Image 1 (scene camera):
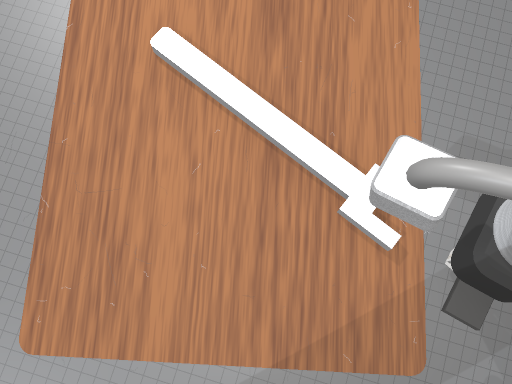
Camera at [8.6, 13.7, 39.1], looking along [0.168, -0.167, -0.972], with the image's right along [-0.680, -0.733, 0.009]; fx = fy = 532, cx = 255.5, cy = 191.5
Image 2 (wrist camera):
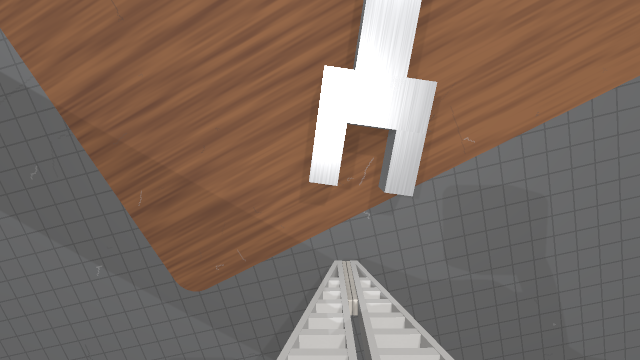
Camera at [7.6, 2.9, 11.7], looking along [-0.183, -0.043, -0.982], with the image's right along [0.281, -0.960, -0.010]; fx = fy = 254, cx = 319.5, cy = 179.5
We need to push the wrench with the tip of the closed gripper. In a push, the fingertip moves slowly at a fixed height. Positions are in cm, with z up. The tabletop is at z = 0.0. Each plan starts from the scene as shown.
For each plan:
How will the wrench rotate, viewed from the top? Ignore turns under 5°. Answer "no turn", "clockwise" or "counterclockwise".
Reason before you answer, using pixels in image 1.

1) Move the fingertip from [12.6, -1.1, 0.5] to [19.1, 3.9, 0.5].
Center of mass: [288, 136]
Path: [357, 146] to [252, 129]
Looking along the push, its line passes 0.2 cm right of the center of mass.
That leaves almost no lever to turn it.
Answer: no turn

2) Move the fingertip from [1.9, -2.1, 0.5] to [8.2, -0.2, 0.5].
Center of mass: [288, 136]
Path: [471, 239] to [390, 195]
Looking along the push, its line passes 0.1 cm left of the center of mass.
That leaves almost no lever to turn it.
Answer: no turn

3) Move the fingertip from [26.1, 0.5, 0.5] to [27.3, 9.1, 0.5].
Center of mass: [288, 136]
Path: [223, 41] to [131, 98]
Looking along the push, its line passes 9.5 cm right of the center of mass.
Pushing on the right turns it counterclockwise.
Answer: counterclockwise
